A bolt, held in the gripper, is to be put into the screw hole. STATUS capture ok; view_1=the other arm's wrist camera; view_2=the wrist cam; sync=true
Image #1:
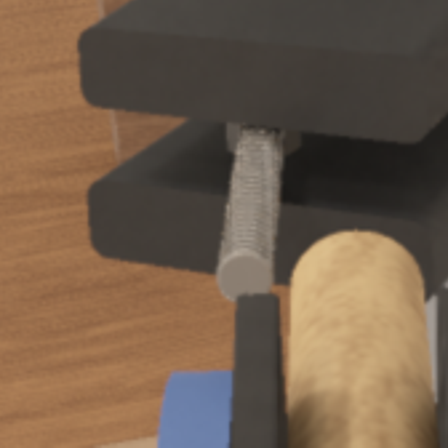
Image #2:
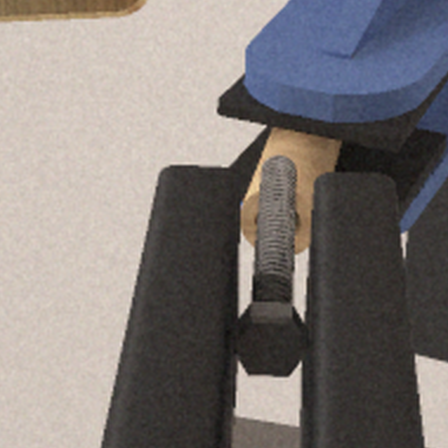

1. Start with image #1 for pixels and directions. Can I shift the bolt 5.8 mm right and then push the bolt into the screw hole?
No. Tilt the bolt's rear end 8° closer to the camera, pivoting on its tip. Then make that move, and slide it straight in.
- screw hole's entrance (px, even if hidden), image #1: x=357, y=289
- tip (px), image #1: x=244, y=279
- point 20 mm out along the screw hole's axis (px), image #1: x=349, y=109
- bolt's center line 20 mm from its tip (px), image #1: x=260, y=144
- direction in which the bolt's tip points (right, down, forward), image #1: [-0.02, 0.14, -0.99]
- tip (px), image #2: x=278, y=169
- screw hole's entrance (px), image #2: x=278, y=222
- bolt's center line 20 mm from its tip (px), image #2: x=271, y=306
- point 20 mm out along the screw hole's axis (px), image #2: x=232, y=360
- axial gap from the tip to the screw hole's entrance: 1.5 mm
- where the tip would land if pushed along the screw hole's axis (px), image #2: x=281, y=161
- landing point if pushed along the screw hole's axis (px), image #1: x=243, y=295
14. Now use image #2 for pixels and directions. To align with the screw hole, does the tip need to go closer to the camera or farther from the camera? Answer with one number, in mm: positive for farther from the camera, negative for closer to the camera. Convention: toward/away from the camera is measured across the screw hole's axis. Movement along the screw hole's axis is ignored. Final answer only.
5.7
